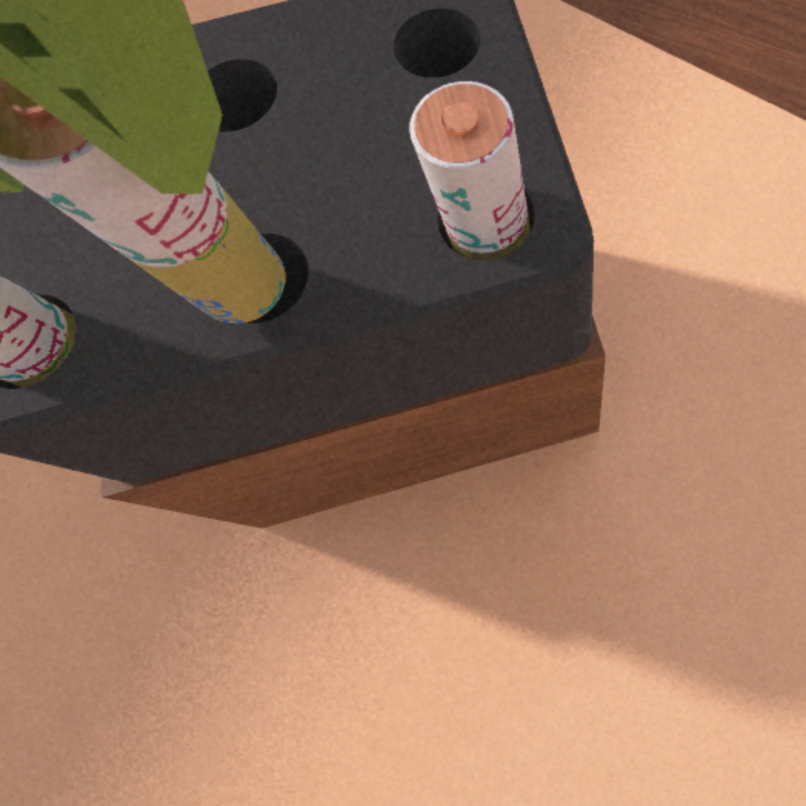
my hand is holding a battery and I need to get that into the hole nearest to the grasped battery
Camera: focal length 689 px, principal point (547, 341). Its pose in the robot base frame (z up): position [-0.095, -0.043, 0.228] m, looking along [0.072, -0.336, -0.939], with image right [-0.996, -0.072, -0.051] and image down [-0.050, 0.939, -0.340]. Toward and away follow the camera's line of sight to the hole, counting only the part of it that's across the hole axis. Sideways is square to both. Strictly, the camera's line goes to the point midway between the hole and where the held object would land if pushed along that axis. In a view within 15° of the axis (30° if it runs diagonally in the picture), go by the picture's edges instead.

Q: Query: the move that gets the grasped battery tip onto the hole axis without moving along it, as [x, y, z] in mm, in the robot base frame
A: [-0.1, -3.1, 0.0]
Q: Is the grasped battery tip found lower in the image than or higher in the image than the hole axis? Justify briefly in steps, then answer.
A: Lower end at (240, 281), hole at (259, 277)
Gap along the axis ≈ 5.2 mm
Pushed straight in, it lands at (254, 294)
Its miss has a component of 15.6 px toward the bottom of the picture
Scale that way ≈ 6.14 px/mm
Offset = 15.6 / 6.14 = 2.5 mm
Answer: lower
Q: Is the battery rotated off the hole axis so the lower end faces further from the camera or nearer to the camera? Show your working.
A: If it were straight, the battery would be seen about 36° from end-on
It's seen about 27° from end-on
Its tail end leans 36 - 27 = 9° nearer to the camera, so its lower end points further from the camera
Answer: further
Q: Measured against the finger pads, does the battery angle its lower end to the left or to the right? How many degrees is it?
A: left, 7 degrees
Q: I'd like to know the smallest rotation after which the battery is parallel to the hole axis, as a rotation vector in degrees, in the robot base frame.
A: [5, 7, 0]
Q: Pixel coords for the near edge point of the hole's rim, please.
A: (291, 307)
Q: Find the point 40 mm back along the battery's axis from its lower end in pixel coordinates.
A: (101, 152)
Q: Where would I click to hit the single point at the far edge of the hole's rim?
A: (228, 248)
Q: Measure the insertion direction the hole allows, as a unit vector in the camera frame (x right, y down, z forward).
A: [0.05, 0.34, 0.94]
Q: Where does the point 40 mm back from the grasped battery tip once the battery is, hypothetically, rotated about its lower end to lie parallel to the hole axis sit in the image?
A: (61, 120)
